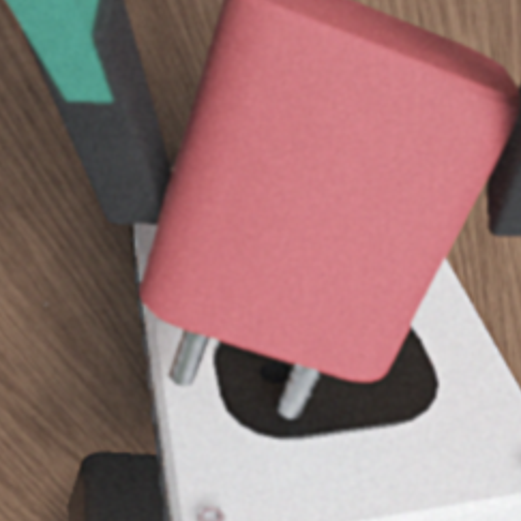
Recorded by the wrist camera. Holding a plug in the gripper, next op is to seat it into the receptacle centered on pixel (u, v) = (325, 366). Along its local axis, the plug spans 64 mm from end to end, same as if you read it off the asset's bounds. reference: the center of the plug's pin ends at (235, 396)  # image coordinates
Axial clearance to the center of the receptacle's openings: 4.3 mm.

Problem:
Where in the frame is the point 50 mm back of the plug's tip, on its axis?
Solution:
(343, 125)
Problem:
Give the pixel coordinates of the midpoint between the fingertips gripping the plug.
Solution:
(328, 202)
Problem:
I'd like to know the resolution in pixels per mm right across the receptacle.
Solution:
5.4
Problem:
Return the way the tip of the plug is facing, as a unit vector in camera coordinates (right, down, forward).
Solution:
[-0.35, 0.79, 0.51]
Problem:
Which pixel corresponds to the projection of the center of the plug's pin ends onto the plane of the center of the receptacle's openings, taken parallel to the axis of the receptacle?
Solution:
(235, 413)
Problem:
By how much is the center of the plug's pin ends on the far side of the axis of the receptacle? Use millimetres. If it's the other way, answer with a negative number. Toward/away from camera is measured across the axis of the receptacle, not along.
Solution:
-12.6
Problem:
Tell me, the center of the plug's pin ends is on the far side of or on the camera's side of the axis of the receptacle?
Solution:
camera's side
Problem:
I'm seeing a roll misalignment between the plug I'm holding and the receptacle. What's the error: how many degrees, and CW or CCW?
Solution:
16° CW
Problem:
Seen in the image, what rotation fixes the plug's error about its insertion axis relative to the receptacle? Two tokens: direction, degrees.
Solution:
anticlockwise 16
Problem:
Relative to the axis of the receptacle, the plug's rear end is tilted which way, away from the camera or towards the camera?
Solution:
away
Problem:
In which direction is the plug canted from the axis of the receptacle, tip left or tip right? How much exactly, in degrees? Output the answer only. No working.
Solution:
left, 16°
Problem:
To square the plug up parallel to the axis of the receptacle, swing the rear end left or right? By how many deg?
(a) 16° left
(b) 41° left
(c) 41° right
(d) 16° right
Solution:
a
